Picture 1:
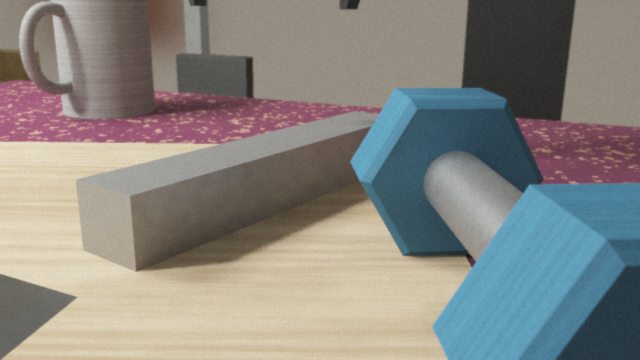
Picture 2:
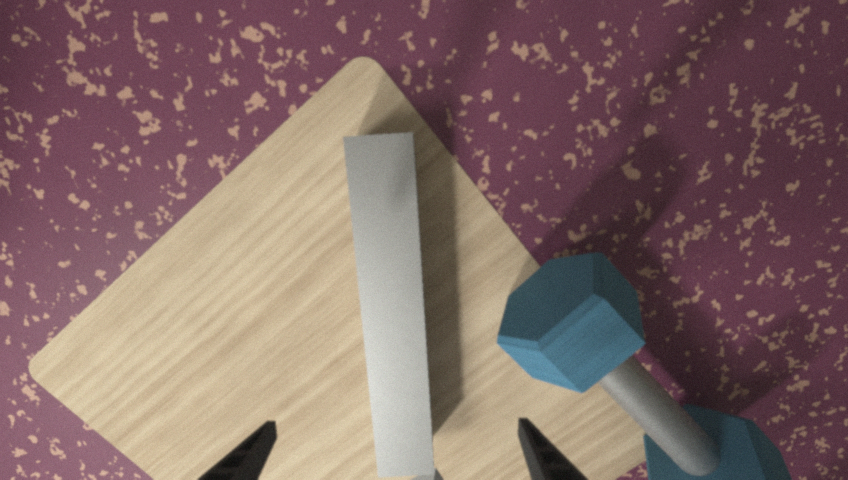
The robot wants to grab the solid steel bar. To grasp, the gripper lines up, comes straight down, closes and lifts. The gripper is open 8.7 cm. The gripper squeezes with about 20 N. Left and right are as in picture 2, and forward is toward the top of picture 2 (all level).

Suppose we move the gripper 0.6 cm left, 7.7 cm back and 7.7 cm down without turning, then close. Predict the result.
It swings in the fingers, since they grip too far from its center of mass.

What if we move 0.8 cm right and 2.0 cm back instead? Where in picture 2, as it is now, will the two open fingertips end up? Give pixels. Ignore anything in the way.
(303, 474) and (536, 472)
